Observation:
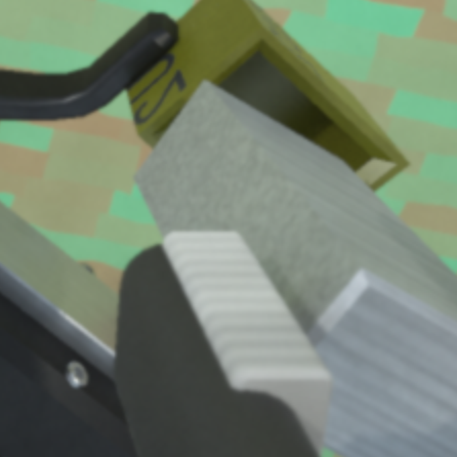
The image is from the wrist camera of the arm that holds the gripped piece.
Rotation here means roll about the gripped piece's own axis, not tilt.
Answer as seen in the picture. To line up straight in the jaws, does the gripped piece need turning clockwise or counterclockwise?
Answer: counterclockwise

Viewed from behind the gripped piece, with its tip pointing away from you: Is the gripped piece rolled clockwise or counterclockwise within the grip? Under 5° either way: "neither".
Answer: clockwise

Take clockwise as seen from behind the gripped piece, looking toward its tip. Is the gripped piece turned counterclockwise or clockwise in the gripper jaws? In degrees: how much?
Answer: clockwise, 31°
